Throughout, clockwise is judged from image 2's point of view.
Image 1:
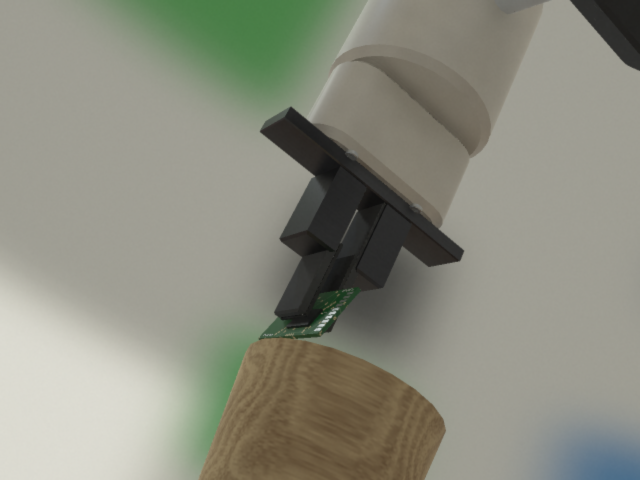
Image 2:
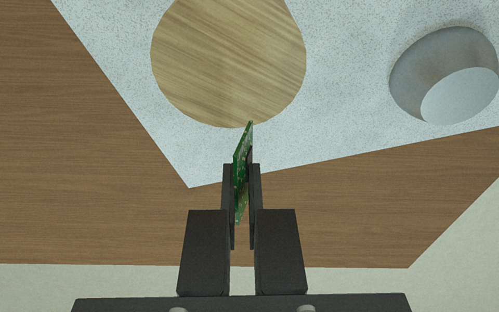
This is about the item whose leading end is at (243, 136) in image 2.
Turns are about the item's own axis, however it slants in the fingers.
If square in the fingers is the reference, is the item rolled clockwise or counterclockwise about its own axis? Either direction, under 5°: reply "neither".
Clockwise
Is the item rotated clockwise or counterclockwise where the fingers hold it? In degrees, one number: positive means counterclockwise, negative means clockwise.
-16
